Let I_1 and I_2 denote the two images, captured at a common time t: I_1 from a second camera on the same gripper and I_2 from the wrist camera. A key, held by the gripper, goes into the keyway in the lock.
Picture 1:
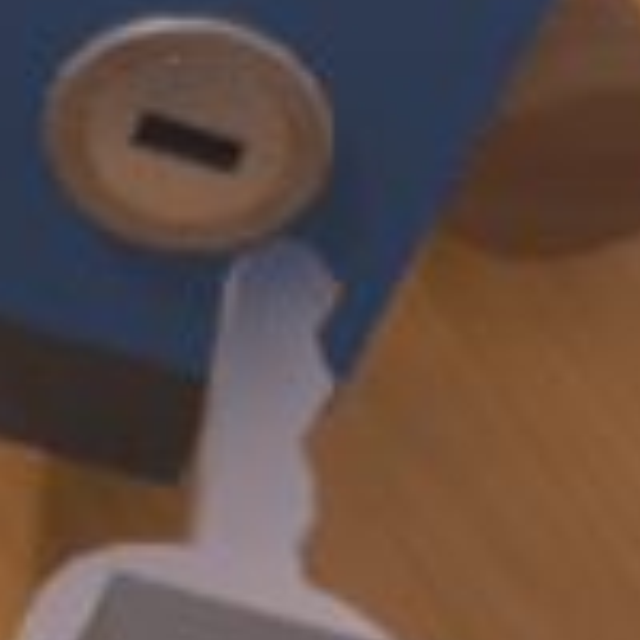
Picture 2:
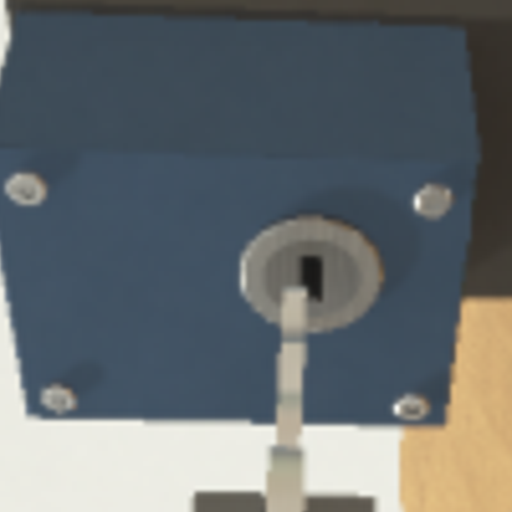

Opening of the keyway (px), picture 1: [188, 143]
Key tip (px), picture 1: [289, 258]
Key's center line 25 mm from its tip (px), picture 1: [254, 529]
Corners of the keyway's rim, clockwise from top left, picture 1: [143, 109], [249, 142], [233, 176], [128, 143]
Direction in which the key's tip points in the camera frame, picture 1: [0.06, -0.71, 0.70]
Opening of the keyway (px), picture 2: [311, 278]
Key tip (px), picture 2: [294, 293]
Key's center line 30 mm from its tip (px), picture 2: [286, 481]
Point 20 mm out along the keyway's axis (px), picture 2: [309, 380]
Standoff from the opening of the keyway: 1.11 cm
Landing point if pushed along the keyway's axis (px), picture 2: [296, 239]
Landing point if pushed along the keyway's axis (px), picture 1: [291, 148]
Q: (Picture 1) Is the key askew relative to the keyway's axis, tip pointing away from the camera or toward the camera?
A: Away
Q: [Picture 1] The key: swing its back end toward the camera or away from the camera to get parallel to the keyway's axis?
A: Away
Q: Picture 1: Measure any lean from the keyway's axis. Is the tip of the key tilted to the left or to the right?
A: The tip is tilted to the right.
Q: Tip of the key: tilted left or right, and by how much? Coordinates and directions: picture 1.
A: Right by 4.1°
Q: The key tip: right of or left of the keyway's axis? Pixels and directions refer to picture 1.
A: Right
